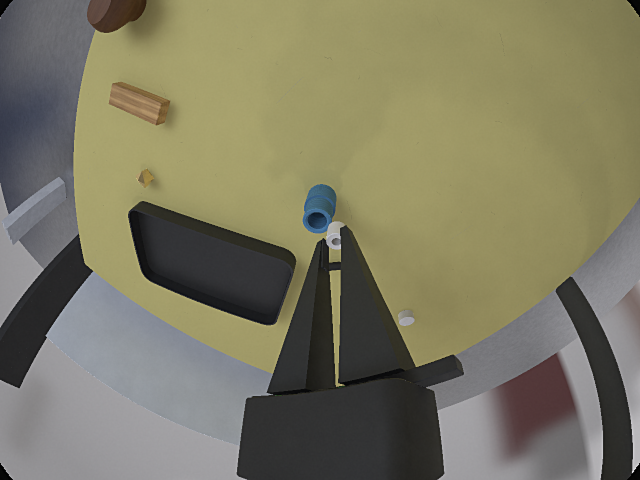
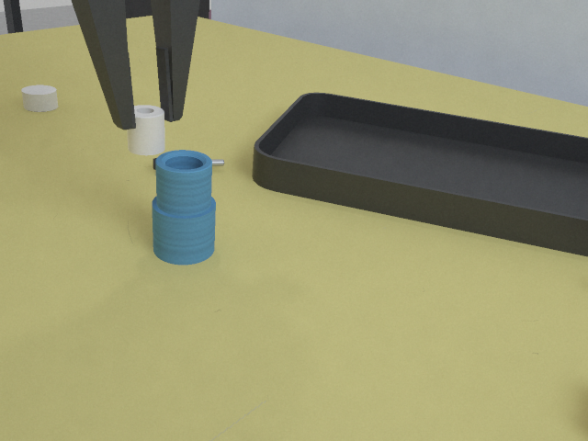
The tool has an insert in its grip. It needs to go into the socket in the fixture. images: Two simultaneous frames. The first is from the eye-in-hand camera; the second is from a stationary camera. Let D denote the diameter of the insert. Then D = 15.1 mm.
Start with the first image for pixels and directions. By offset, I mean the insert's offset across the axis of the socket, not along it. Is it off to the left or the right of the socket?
right
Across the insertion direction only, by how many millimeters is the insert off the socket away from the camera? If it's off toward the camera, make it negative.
+3.1 mm
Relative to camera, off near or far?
Far
